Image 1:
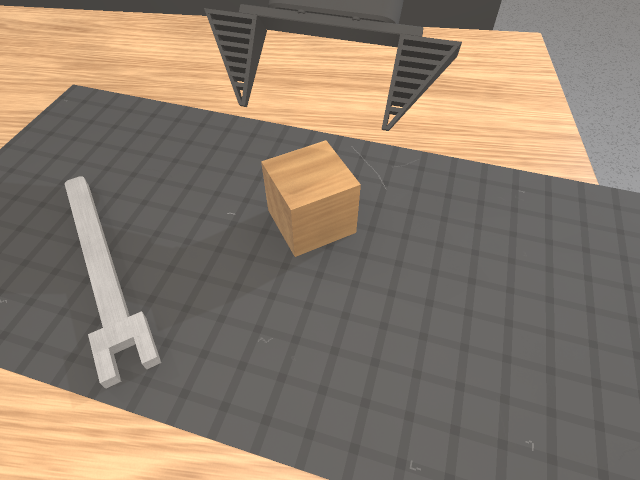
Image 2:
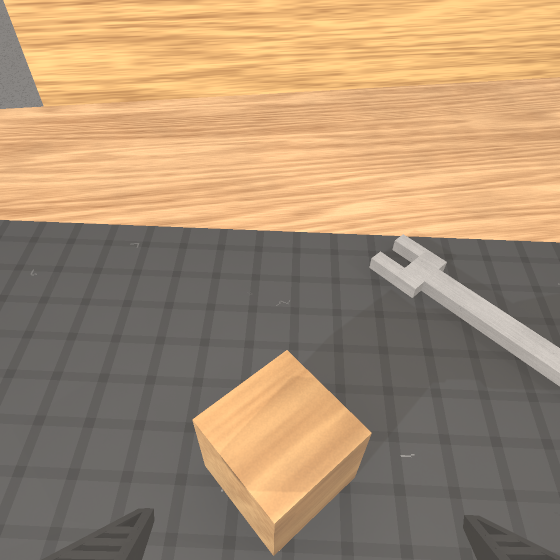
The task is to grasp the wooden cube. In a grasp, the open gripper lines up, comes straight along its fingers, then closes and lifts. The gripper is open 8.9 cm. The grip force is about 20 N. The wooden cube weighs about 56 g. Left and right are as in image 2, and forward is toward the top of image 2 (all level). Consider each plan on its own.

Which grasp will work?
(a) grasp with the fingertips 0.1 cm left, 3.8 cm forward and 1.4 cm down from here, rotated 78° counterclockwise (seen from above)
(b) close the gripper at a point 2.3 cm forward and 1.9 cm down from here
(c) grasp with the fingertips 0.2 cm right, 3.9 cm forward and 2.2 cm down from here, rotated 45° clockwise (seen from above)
(c)
